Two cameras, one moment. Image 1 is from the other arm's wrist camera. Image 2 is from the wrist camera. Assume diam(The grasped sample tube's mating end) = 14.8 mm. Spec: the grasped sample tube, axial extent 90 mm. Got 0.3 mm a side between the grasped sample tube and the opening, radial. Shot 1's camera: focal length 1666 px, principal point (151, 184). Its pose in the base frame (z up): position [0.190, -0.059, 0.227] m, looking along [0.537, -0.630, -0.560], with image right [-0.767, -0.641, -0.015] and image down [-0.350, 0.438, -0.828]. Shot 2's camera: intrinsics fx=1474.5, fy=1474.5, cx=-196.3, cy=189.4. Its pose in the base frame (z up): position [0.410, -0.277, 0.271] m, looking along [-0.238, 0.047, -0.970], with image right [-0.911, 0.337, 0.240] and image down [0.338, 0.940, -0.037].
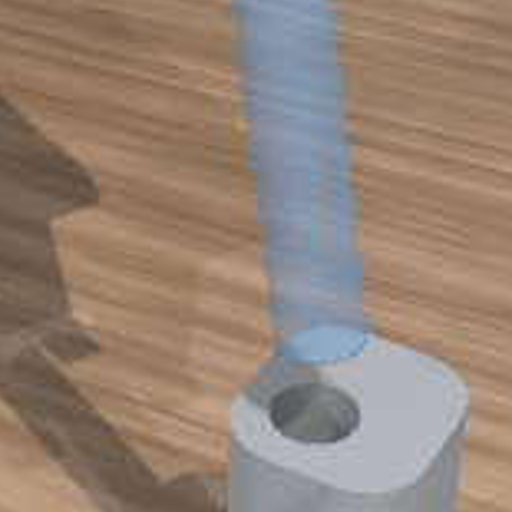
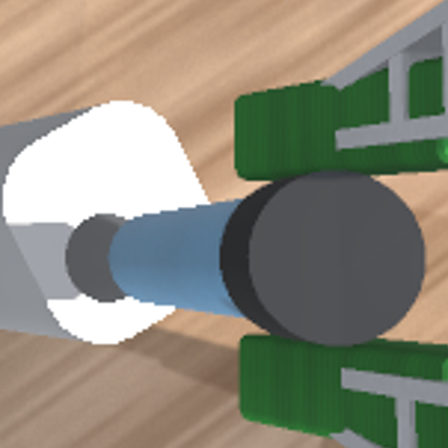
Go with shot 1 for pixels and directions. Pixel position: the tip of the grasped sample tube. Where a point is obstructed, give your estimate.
(321, 347)
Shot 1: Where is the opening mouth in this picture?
(314, 413)
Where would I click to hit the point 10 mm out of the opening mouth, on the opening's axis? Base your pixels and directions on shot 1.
(317, 367)
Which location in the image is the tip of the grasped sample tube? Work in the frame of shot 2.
(153, 258)
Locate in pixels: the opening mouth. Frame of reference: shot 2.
(107, 257)
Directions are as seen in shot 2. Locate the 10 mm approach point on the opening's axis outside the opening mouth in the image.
(133, 258)
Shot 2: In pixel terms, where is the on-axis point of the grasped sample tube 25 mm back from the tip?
(189, 258)
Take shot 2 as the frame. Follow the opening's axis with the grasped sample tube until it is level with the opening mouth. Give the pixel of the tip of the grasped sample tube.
(112, 257)
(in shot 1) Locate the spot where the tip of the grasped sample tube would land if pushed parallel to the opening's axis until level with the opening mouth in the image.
(317, 416)
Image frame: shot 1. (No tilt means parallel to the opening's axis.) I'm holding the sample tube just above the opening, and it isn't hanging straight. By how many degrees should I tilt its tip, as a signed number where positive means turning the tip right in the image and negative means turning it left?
-9°
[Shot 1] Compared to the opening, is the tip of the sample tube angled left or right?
Right.
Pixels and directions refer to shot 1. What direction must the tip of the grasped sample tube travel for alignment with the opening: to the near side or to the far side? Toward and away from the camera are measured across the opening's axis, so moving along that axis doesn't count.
Far side
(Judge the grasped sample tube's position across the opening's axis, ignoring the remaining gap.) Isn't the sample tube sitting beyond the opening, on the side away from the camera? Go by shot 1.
No
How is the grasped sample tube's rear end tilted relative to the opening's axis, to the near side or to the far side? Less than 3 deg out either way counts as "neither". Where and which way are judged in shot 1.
Far side
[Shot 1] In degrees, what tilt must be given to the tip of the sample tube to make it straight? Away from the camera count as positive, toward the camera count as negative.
+13°
